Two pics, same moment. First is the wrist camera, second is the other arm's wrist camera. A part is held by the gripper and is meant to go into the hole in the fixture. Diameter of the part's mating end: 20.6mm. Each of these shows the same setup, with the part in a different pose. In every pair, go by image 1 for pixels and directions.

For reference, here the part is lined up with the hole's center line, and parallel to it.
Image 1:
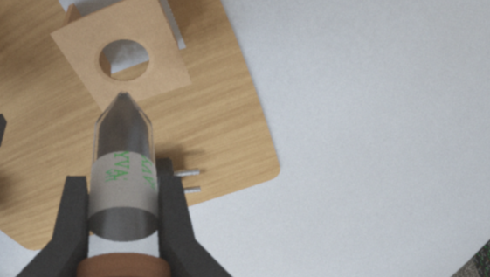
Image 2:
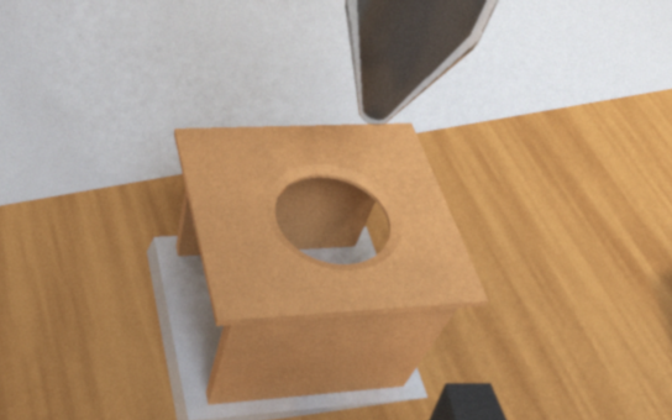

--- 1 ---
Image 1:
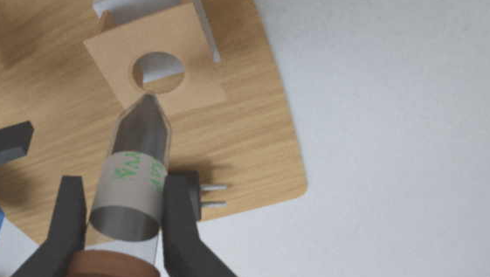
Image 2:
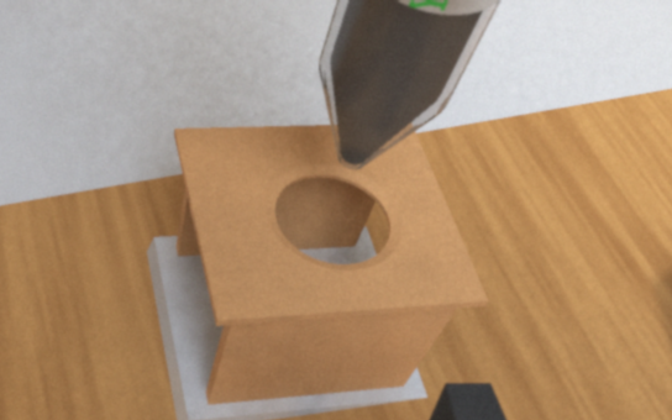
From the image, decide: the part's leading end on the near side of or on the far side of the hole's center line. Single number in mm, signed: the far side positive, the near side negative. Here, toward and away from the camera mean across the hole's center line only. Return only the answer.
-1
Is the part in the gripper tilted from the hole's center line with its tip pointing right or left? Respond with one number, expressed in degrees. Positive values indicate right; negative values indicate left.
5
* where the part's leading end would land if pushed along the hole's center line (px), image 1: x=151, y=72
